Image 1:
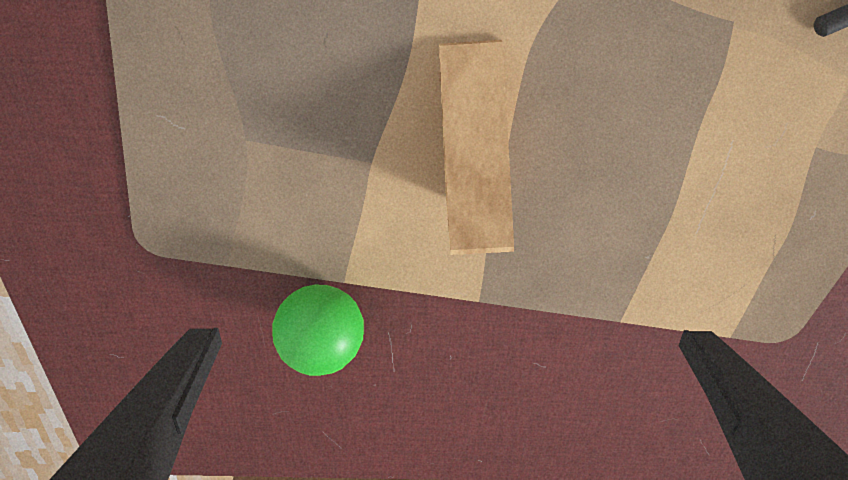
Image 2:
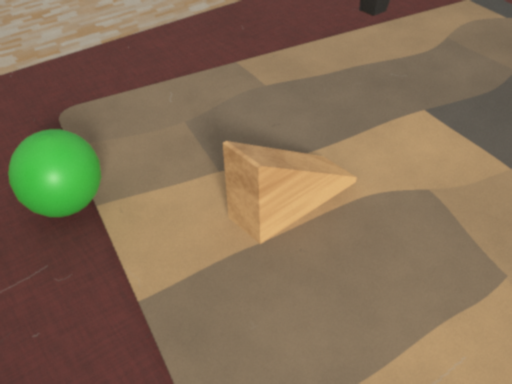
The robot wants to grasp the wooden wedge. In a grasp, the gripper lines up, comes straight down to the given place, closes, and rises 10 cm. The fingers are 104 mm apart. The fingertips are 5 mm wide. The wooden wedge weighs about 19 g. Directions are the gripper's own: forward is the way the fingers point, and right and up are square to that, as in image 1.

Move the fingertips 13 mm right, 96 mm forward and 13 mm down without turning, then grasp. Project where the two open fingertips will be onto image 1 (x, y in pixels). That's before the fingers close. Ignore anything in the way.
[337, 189] and [607, 191]

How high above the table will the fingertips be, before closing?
14 mm

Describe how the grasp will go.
It's held firmly, and lifts cleanly.

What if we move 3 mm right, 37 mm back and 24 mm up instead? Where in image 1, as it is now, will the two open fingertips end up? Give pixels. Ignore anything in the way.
[134, 387] and [845, 390]
